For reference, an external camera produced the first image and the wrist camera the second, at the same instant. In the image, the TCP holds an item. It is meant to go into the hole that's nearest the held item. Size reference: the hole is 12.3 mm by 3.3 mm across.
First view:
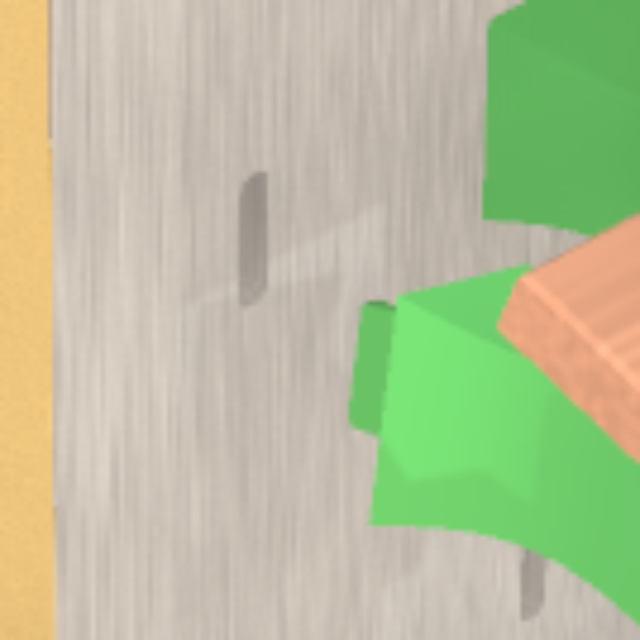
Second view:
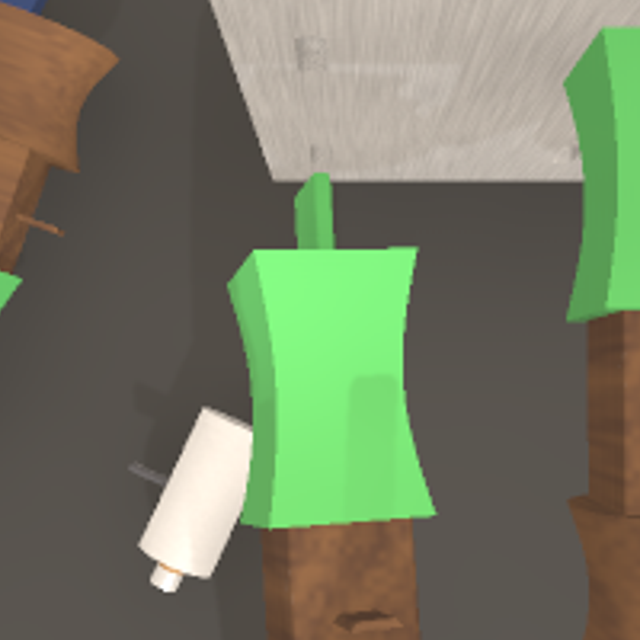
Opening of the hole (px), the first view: (253, 239)
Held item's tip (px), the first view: (360, 361)
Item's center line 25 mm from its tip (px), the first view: (605, 448)
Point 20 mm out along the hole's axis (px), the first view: (434, 327)
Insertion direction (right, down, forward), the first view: [-0.74, -0.37, 0.56]
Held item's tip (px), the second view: (311, 185)
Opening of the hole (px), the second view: (311, 56)
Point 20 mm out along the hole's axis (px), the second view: (312, 247)
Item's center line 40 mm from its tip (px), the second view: (334, 553)
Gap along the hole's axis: 12.4 mm
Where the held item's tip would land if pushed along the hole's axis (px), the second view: (310, 73)
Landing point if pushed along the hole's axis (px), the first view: (250, 307)

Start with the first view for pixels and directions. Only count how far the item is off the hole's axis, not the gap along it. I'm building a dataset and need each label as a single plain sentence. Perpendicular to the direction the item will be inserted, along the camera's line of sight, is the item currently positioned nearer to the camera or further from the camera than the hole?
It is positioned further from the camera.

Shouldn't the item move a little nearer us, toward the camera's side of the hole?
Yes

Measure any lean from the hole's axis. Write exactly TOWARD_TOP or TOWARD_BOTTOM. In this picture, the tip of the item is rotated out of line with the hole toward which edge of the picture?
TOWARD_BOTTOM

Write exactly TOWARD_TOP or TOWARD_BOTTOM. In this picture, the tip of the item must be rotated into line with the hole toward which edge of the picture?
TOWARD_TOP

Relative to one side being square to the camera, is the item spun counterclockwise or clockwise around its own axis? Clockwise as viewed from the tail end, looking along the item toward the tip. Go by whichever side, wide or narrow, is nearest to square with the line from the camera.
Counterclockwise

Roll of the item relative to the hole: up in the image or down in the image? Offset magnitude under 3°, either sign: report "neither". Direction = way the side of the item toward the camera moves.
Up

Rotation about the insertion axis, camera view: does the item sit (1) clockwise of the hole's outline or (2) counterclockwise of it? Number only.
1
